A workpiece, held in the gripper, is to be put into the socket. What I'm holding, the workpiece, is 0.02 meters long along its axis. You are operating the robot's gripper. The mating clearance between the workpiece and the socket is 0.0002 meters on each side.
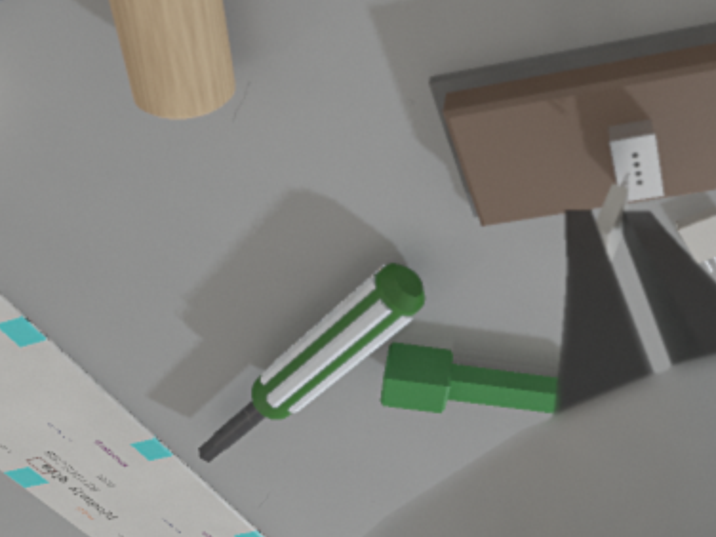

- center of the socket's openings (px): (637, 169)
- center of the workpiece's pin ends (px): (626, 186)
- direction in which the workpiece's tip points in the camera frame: [0.38, -0.61, 0.69]
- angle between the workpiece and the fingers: 37°
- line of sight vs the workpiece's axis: 44°
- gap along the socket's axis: 4.1 mm
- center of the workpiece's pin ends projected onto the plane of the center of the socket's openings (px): (624, 175)
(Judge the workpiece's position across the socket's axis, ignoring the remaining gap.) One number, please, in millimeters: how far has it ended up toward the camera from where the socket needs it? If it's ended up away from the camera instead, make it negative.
-1.0 mm
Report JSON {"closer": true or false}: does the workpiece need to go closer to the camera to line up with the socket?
{"closer": true}
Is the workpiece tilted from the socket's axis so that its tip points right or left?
right
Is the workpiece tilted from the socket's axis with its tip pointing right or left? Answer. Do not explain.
right
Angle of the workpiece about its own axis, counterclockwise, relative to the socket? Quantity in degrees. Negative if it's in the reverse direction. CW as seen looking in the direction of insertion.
-12
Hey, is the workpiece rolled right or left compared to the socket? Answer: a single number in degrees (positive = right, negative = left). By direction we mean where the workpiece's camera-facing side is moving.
12
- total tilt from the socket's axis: 21°
